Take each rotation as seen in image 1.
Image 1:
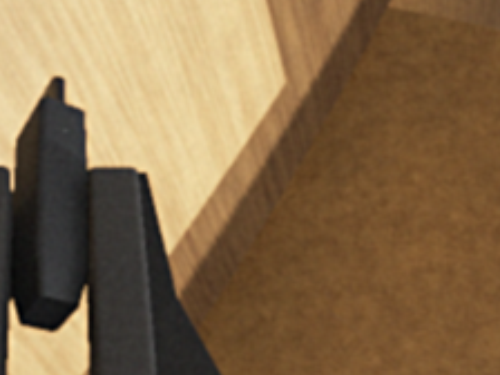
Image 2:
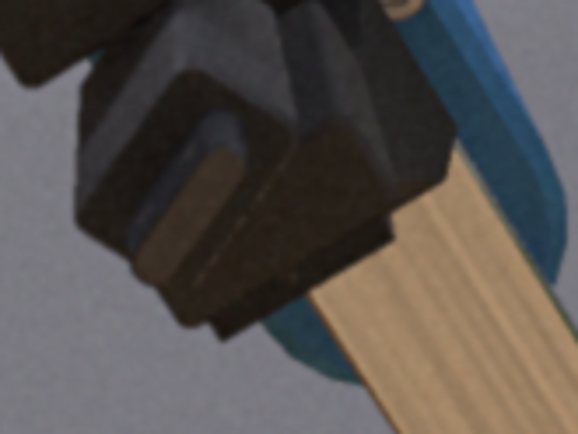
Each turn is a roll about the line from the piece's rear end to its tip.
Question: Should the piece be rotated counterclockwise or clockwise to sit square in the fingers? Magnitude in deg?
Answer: Counterclockwise, 23.4 degrees

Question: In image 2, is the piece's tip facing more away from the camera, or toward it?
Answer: Toward

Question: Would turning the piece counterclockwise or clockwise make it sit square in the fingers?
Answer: Counterclockwise
